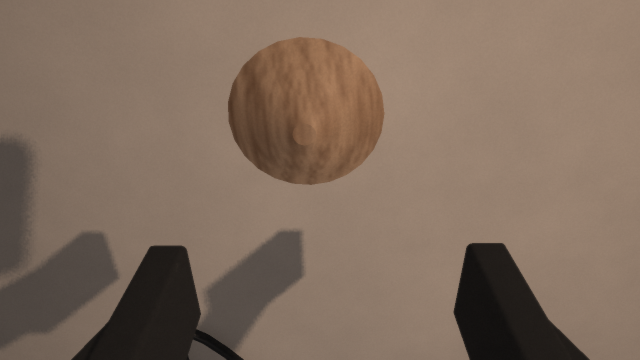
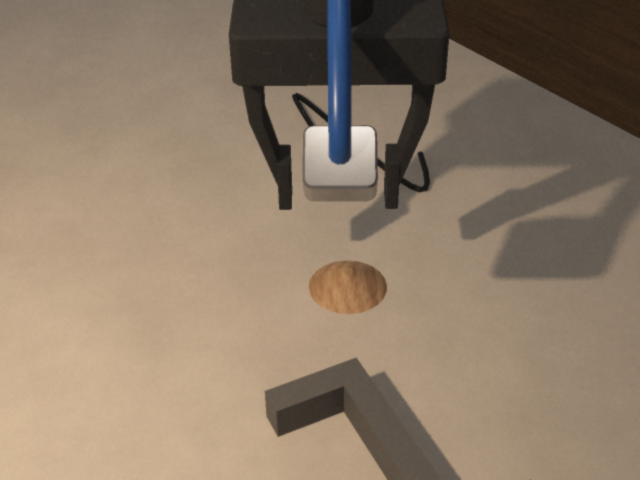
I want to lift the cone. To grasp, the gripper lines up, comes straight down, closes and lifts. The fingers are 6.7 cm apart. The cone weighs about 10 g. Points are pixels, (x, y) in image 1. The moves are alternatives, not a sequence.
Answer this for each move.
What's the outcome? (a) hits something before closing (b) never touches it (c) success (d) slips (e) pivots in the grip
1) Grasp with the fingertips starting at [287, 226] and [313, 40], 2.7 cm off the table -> b
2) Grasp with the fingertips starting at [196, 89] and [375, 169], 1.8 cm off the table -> b
